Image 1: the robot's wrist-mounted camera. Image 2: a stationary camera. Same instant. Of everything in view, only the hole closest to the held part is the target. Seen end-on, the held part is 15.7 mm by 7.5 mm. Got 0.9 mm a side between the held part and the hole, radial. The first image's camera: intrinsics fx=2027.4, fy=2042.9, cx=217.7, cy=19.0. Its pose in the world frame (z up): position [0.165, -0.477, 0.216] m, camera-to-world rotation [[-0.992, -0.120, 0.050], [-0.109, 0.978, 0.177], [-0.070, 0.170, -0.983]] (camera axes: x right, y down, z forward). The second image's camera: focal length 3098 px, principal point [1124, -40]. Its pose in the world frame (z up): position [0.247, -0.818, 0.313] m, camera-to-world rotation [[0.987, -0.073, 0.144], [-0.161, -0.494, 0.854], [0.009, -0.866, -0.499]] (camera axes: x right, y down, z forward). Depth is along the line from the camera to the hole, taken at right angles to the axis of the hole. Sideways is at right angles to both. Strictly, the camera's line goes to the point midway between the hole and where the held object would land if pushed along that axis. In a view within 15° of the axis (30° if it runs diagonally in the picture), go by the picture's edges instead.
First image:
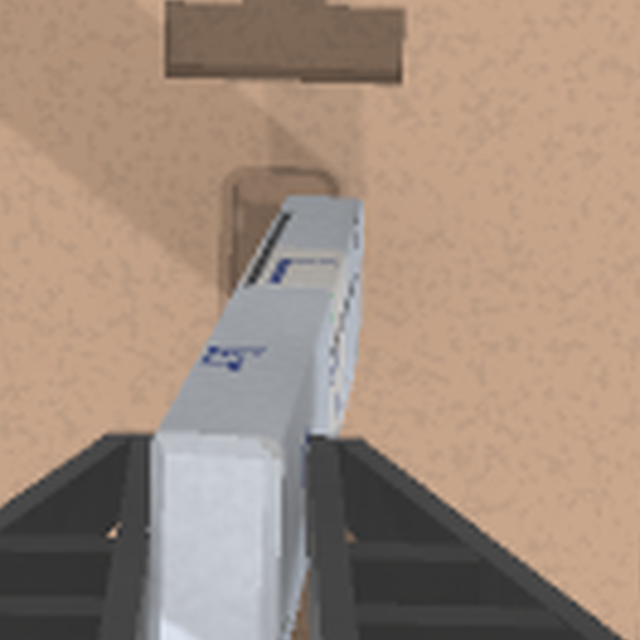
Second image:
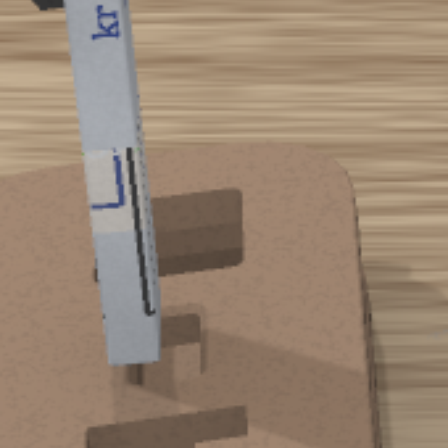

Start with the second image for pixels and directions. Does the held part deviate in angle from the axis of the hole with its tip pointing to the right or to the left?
Left
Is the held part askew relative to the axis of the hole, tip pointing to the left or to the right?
Left
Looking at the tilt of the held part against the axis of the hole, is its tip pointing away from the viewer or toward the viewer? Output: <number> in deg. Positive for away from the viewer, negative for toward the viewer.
5
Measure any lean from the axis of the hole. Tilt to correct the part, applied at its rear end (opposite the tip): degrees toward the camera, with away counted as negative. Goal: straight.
-5°
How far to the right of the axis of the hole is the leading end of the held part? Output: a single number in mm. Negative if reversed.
-4.4
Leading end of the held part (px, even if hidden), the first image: [322, 275]
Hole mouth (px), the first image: [278, 265]
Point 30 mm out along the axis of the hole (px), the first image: [263, 371]
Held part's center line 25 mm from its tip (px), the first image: [299, 337]
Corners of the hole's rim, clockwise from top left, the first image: [232, 176], [328, 180], [323, 353], [228, 349]
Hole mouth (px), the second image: [168, 343]
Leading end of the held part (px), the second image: [135, 334]
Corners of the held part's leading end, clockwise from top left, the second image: [115, 306], [155, 302], [155, 362], [114, 366]
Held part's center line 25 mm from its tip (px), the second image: [120, 205]
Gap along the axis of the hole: 2.5 mm
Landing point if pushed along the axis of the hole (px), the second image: [138, 347]
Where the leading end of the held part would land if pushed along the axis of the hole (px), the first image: [323, 267]
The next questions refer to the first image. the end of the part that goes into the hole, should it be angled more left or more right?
left
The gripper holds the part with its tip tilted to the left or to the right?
The tip is tilted to the right.
